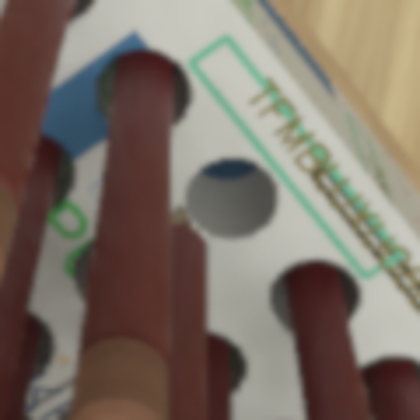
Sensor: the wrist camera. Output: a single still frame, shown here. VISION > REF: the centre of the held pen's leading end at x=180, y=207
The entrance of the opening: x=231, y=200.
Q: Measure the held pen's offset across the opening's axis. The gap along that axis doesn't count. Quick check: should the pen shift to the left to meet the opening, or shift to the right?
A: It should shift to the right.
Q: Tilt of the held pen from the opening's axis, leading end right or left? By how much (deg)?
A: right, 2 deg
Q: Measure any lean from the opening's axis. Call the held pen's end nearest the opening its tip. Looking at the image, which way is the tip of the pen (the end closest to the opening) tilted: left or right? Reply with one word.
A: right
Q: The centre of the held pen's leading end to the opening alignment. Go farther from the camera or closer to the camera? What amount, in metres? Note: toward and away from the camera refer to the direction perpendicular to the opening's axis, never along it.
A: farther, 0.0009 m
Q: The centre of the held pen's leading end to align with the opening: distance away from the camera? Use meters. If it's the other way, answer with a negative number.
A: 0.0009
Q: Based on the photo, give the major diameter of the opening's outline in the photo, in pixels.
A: 93 px
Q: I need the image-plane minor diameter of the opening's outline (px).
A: 82 px
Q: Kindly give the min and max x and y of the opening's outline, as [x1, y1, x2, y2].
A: [185, 158, 278, 240]
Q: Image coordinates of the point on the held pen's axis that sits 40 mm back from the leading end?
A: x=169, y=355
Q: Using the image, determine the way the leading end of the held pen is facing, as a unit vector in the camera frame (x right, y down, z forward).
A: [0.05, -0.31, 0.95]
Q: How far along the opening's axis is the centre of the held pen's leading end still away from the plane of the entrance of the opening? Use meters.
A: 0.0036 m
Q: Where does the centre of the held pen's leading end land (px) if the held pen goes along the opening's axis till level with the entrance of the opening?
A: x=180, y=197
